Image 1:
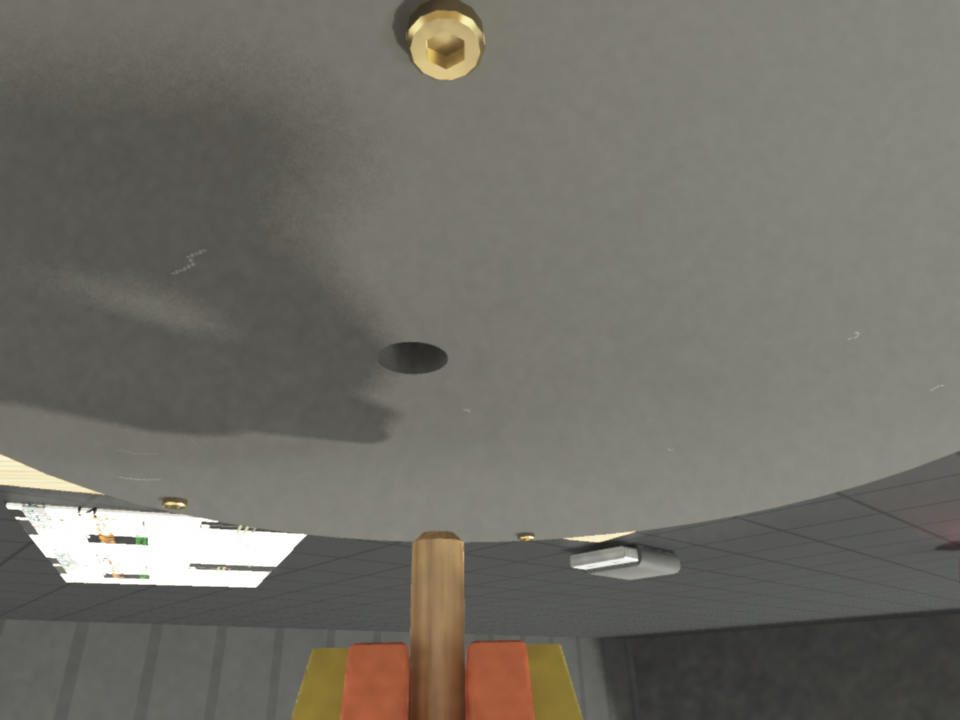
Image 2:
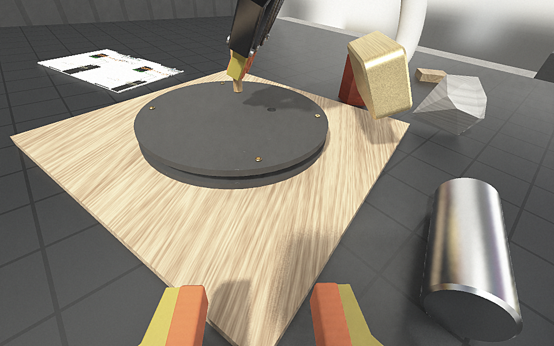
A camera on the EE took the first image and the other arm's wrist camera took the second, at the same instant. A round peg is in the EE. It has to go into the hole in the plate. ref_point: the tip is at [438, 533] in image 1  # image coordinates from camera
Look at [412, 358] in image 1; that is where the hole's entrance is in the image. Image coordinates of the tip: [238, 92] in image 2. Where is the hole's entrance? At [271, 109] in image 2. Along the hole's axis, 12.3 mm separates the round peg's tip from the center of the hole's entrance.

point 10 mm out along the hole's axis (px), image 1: [410, 452]
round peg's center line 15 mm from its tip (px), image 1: [437, 660]
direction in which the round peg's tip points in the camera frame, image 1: [-0.02, -0.91, 0.42]
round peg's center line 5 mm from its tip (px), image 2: [237, 85]
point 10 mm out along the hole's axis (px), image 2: [272, 97]
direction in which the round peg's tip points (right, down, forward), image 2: [-0.02, 0.78, 0.62]
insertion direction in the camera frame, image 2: [-0.06, 0.77, 0.63]
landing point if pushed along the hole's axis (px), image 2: [238, 107]
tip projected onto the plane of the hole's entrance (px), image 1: [438, 444]
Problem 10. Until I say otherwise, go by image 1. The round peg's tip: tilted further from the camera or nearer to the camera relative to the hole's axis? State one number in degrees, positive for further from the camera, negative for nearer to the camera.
-2.2
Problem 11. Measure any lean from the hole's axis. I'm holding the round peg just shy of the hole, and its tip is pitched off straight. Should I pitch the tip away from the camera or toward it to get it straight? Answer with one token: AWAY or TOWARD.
AWAY
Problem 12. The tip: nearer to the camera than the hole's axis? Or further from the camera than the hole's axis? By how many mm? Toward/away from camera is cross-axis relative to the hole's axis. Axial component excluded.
26 mm further
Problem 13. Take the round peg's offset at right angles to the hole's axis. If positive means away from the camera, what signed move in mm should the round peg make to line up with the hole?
-26 mm
